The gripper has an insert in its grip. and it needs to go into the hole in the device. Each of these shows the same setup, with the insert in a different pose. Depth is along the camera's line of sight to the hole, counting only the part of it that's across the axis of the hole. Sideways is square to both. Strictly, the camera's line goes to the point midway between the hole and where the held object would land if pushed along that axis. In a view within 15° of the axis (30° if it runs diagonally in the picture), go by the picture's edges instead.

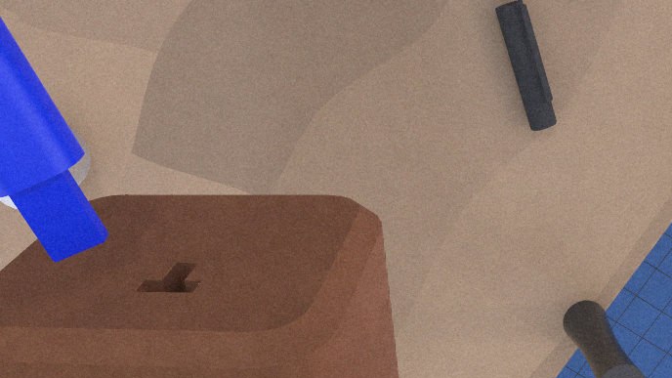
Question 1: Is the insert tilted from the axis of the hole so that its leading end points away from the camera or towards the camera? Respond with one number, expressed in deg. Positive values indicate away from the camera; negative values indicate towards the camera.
-10
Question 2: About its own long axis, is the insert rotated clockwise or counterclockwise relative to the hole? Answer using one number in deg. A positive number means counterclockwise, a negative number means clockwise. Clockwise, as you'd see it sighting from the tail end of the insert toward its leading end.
16

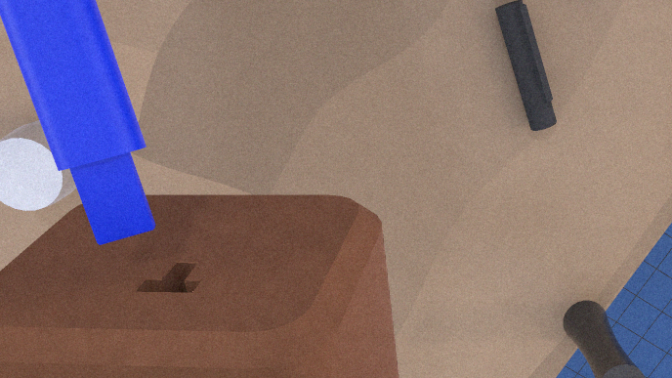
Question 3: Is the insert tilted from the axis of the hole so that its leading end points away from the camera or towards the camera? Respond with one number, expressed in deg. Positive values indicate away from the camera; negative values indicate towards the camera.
-18
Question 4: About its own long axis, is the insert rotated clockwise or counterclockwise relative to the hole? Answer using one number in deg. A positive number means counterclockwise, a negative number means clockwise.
22
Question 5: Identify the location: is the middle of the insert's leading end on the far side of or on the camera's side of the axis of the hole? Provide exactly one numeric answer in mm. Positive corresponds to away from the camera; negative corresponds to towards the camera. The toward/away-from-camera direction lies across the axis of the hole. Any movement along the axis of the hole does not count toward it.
1.4

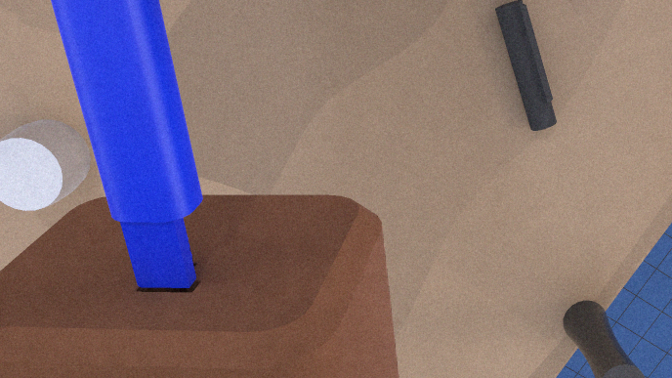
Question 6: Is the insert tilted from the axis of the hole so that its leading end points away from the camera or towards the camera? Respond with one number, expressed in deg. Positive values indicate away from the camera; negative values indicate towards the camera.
0
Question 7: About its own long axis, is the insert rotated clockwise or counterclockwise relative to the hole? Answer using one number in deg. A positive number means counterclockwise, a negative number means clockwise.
0
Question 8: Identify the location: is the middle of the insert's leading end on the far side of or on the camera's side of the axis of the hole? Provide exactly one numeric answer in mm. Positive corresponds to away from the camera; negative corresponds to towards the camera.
0.0

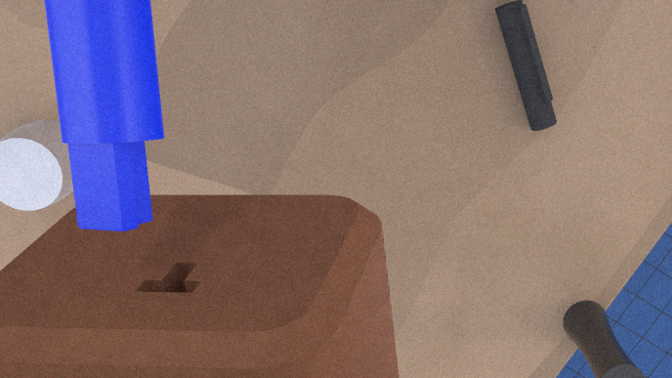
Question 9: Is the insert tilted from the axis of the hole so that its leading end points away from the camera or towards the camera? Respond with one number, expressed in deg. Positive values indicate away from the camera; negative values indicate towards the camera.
-15
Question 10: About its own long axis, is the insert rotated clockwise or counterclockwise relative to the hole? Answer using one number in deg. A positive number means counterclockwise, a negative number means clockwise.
-18
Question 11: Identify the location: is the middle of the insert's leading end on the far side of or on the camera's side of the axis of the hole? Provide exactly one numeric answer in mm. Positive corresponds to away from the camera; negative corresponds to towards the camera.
-3.9

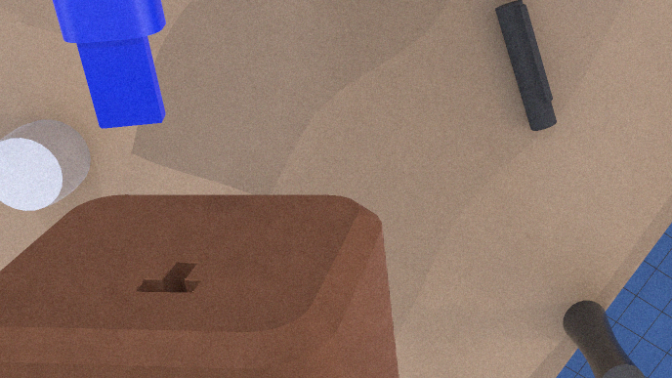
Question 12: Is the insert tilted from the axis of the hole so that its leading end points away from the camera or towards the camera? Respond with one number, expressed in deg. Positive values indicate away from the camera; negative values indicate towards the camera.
0
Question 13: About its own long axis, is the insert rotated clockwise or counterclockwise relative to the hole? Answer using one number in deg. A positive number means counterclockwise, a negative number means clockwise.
15
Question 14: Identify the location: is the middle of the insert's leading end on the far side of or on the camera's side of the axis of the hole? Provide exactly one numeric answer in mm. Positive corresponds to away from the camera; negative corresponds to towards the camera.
-1.3
